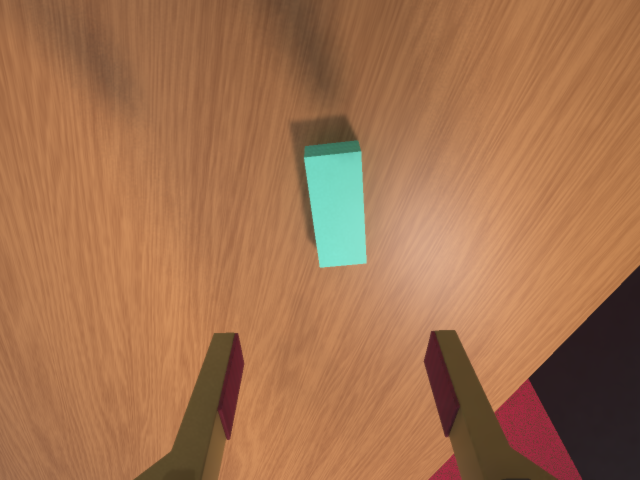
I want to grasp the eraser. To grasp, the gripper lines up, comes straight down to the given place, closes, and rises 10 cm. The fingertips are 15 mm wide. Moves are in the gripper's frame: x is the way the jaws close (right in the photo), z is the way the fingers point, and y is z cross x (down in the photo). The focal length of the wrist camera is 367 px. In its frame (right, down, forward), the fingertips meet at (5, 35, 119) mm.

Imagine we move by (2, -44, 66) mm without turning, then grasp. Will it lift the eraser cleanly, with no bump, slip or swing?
Yes

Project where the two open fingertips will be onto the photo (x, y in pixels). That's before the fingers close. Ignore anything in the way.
(260, 143) and (409, 141)

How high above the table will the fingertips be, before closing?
7 mm
